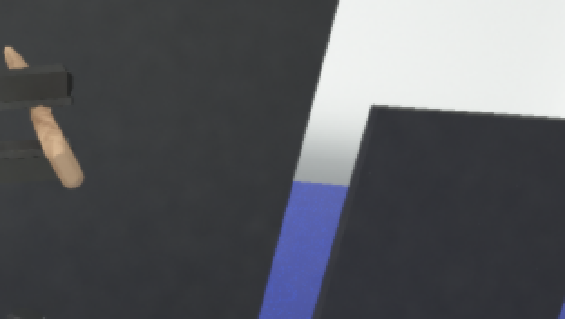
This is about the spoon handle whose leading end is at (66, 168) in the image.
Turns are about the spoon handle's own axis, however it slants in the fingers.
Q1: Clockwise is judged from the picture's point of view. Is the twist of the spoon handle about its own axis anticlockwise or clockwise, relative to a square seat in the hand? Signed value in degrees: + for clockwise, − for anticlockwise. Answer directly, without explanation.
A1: -27

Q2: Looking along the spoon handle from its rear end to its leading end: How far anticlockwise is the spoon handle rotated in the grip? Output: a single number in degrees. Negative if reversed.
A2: -27

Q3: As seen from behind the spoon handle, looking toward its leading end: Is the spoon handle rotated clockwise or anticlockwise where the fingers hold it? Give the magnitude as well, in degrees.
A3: clockwise, 27 degrees

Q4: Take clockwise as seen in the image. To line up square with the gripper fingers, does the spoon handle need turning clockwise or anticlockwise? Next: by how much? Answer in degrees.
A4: clockwise, 27 degrees
